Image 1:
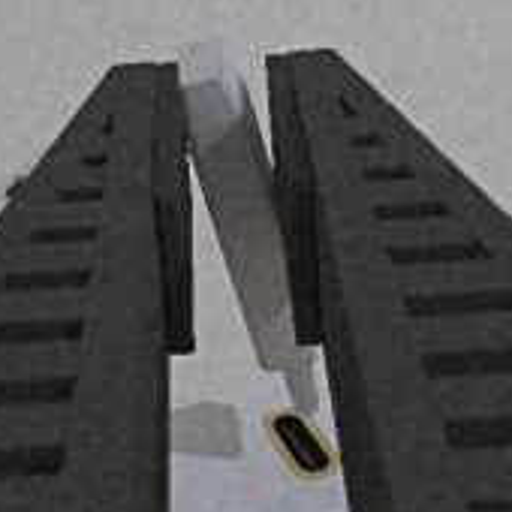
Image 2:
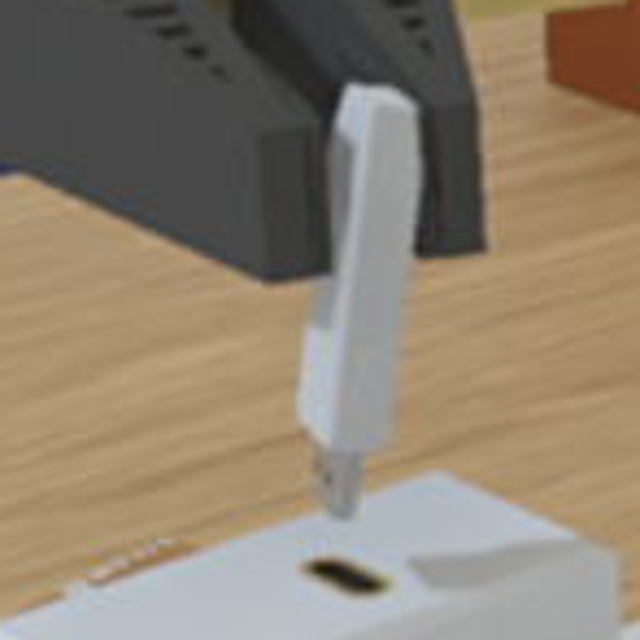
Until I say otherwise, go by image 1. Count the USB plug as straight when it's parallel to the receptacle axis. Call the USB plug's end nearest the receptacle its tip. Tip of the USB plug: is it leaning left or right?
Right.
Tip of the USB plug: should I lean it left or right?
Left.
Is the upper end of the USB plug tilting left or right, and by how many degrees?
Left, 11 degrees
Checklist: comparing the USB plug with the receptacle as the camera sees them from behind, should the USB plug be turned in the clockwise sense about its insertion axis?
No
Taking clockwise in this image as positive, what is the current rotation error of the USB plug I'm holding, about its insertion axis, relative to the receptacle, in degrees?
+21°
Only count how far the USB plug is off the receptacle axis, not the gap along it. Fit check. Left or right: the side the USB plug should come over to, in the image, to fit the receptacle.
Left
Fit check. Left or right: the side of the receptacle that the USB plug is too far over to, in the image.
Right
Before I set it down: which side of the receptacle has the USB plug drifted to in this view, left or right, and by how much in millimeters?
Right, 0.8 millimeters
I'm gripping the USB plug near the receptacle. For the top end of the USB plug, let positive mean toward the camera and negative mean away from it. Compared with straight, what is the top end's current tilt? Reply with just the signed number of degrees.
4
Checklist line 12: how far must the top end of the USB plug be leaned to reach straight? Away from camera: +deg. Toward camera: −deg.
4°
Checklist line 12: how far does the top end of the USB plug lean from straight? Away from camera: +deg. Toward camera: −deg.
-4°
